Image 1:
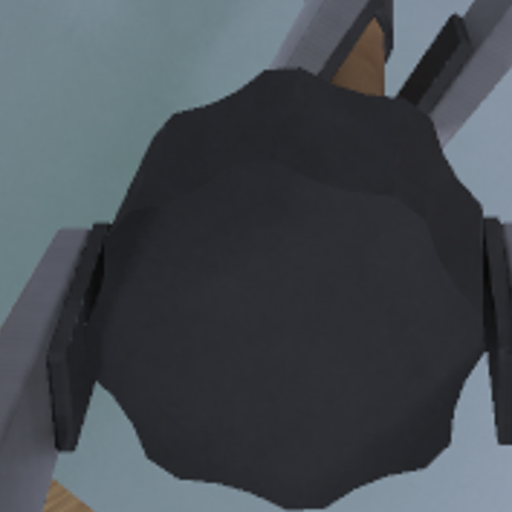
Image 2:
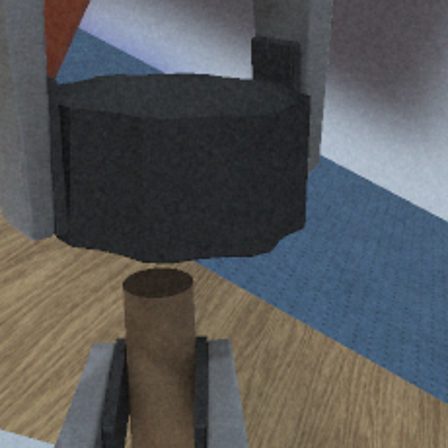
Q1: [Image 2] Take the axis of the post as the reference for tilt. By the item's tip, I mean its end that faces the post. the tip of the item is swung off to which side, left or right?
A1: left

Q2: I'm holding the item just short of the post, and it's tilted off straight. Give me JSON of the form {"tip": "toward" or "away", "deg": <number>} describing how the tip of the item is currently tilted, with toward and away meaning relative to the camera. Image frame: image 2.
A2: {"tip": "toward", "deg": 3}

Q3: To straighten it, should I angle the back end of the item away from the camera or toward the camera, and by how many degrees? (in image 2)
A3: Toward the camera, 3 degrees

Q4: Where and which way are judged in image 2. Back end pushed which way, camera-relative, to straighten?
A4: Toward the camera.

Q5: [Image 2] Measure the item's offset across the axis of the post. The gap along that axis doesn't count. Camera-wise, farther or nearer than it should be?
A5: Farther

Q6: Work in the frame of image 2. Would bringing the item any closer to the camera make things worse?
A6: No

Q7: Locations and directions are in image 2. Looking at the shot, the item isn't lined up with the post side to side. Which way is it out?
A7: Right
